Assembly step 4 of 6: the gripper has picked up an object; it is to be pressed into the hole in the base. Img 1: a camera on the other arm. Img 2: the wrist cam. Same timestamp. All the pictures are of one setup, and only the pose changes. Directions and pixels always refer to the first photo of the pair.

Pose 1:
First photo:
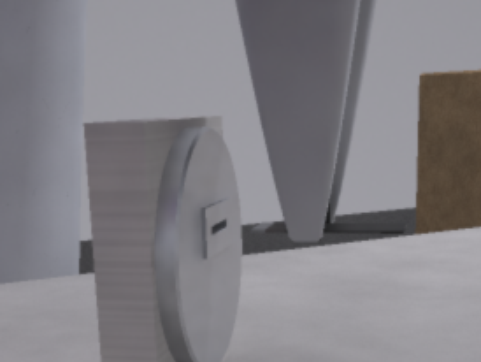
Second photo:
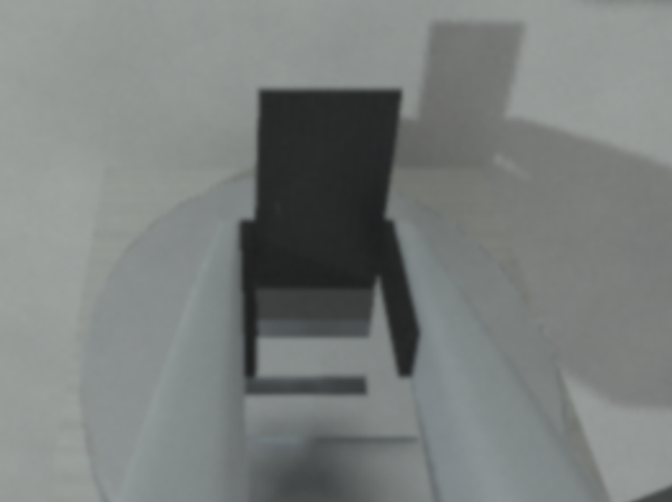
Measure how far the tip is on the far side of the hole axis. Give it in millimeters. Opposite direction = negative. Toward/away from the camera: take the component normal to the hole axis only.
0.0
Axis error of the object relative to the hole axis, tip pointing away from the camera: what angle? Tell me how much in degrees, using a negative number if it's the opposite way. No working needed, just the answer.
0
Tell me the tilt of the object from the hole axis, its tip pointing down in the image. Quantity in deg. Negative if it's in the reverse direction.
0
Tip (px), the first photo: [257, 227]
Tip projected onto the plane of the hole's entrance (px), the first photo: [219, 227]
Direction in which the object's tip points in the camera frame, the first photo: [-0.98, -0.04, 0.22]

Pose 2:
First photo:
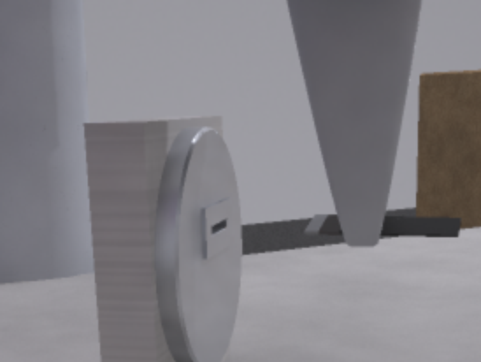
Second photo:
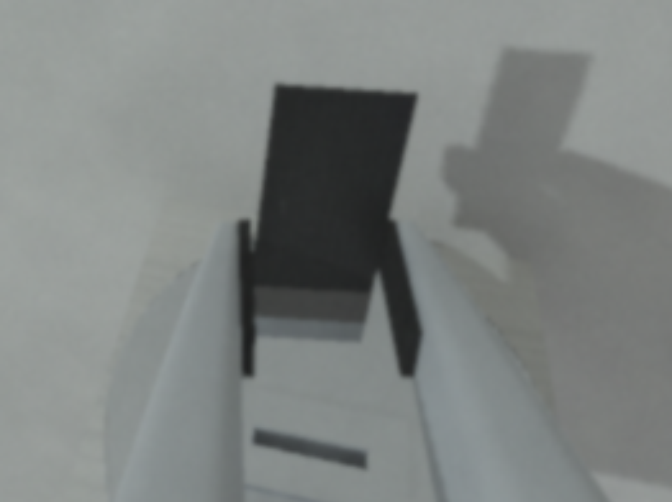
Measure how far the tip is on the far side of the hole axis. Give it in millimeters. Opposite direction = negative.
+3.1
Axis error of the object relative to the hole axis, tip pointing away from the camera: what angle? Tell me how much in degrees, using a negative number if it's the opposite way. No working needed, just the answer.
+2
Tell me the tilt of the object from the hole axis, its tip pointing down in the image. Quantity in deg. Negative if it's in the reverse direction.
-1
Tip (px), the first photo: [309, 224]
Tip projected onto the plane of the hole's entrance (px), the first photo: [222, 223]
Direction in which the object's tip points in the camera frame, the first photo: [-0.97, -0.06, 0.25]
